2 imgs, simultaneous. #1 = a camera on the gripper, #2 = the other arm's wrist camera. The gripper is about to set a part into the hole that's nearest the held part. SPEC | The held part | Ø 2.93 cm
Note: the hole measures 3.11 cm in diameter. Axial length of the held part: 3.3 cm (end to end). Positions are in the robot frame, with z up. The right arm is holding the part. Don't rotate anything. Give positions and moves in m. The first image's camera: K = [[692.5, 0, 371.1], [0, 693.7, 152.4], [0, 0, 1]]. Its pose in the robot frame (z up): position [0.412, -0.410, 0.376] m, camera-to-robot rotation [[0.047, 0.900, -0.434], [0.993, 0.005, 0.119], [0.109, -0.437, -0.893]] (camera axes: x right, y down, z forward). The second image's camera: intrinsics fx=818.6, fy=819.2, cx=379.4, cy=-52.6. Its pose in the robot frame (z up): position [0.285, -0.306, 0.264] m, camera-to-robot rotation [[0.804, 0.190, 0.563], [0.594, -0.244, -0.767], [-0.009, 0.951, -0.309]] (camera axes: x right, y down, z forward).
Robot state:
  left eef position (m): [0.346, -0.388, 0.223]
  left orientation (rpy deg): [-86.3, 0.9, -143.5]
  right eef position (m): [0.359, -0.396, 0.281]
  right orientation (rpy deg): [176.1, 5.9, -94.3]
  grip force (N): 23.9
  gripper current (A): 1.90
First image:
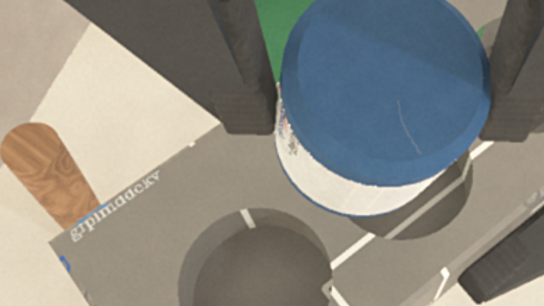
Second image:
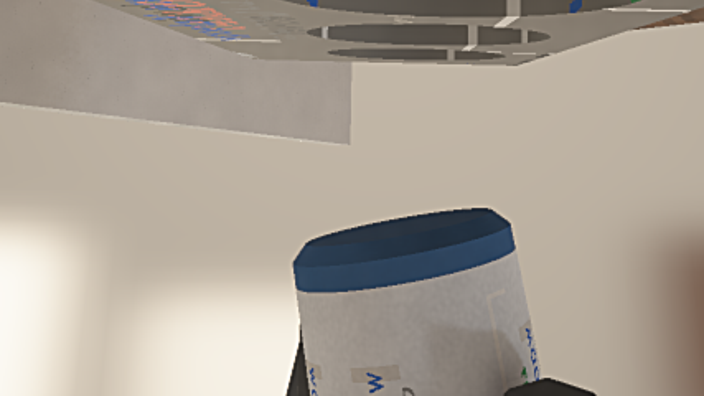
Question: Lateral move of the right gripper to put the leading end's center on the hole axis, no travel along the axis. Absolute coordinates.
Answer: [0.356, -0.387, 0.282]
